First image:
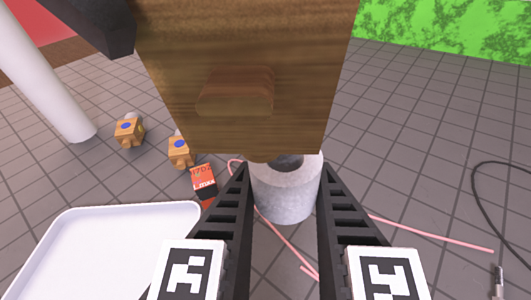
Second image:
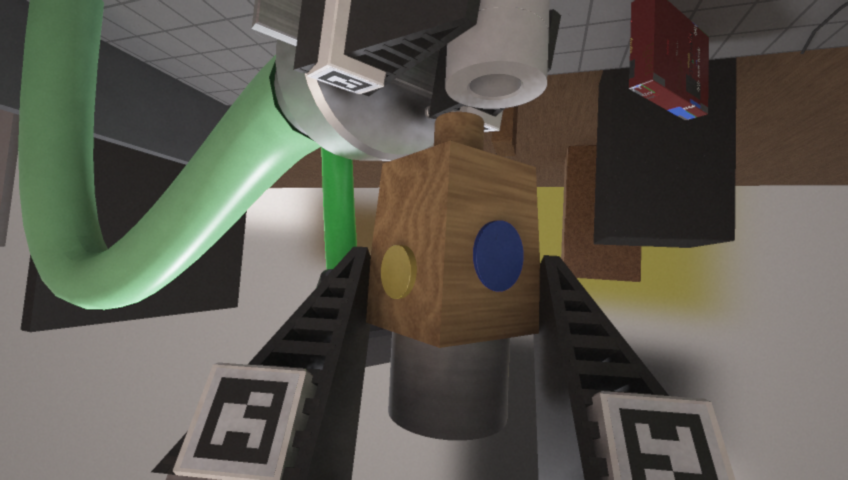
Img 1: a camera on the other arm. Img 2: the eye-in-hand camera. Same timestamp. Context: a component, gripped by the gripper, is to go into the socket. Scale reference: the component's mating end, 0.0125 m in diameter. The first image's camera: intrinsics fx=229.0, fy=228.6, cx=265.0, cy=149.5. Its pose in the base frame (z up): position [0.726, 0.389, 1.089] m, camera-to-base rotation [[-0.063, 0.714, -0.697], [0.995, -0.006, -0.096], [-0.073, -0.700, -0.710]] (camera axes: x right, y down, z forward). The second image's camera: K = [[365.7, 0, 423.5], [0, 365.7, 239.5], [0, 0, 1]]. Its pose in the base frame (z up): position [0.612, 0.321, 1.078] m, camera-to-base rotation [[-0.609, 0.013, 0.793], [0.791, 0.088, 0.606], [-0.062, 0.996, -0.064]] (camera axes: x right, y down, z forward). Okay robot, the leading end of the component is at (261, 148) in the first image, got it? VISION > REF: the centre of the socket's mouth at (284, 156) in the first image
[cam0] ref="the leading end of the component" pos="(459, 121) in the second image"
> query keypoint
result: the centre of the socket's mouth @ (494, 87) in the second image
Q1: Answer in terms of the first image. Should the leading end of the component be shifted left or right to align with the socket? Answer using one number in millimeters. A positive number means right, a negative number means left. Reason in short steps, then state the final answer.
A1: Leading end at (261, 148), socket at (284, 156)
Gap along the axis ≈ 9.0 mm
Pushed straight in, it lands at (263, 168)
Its miss has a component of 21.8 px left
Scale that way ≈ 3.05 px/mm
Offset = 21.8 / 3.05 = 7.1 mm
Answer: 7.1
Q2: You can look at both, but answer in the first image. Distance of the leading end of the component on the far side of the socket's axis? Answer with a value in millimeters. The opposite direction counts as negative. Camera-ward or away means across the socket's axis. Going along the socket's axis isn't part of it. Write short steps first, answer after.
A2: The first image: leading end at (261, 148), socket at (284, 156)
The second image: leading end at (459, 121), socket at (494, 87)
Let g be the gap along the axis, d the offset away from the first image's camera, and s the offset to the right in the first image
s ≈ -7.2 mm
In the first image it looks 2.3 mm out along the axis: 0.68 g + 0.73 d + 0.05 s = 2.3
In the second image it looks 7.4 mm out along the axis: 0.9 g - 0.32 d + 0.3 s = 7.4
Solving: g = 9.0 mm, d = -4.7 mm
Answer: -4.7
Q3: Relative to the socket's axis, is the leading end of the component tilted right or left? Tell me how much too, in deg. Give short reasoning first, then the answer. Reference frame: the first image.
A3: Leading end at (261, 148)
30 mm back along its center line: (251, 42)
If it were straight, that would be at (251, 42)
The difference has a component of 0.4 px right
At about 4.99 px/mm, that's 0.4 / 4.99 = 0.1 mm
Its back end leans asin(0.1 / 30) = 0° that way
Answer: 0°
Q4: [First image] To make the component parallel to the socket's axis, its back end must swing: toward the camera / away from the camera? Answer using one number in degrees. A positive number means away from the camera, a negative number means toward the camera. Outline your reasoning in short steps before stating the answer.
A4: Leading end at (261, 148)
30 mm back along its center line: (251, 42)
If it were straight, that would be at (251, 42)
The difference has a component of 0.2 px toward the camera
At about 1.91 px/mm, that's 0.2 / 1.91 = 0.1 mm
Its back end leans asin(0.1 / 30) = 0° that way
Answer: 0
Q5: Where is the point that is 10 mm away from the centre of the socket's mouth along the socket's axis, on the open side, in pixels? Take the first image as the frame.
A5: (285, 133)
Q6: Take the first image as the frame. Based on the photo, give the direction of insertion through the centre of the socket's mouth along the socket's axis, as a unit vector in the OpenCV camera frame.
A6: [0.06, 0.70, 0.71]
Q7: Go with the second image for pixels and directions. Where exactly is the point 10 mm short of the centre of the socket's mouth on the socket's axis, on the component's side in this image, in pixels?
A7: (493, 126)
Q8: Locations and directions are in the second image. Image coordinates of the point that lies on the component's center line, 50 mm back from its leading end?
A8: (450, 321)
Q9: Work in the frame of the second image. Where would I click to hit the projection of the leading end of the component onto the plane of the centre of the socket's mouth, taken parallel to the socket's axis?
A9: (461, 86)
